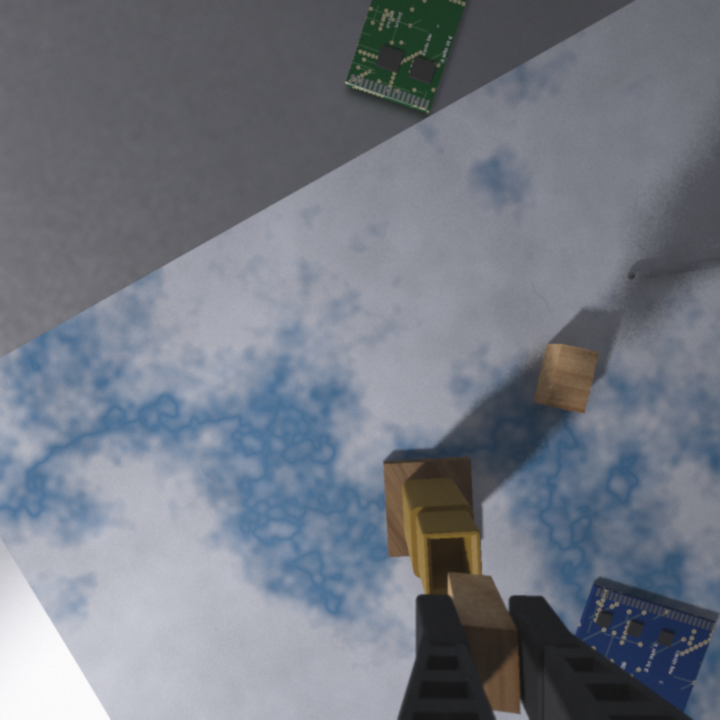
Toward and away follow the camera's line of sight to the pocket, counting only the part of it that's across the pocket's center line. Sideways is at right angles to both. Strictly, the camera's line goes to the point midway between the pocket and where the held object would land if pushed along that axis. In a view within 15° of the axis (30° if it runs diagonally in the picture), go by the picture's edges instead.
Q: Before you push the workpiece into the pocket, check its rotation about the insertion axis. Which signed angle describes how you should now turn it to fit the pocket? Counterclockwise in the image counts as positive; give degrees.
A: +3°
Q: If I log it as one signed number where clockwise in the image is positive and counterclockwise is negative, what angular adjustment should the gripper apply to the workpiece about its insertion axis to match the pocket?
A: -3°
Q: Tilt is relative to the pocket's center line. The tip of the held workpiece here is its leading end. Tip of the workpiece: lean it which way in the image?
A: Left
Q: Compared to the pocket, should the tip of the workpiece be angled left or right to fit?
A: Left.
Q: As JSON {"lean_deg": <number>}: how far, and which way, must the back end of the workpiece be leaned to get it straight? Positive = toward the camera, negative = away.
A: {"lean_deg": -13}
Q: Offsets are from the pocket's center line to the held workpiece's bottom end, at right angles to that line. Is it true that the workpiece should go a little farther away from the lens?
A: No
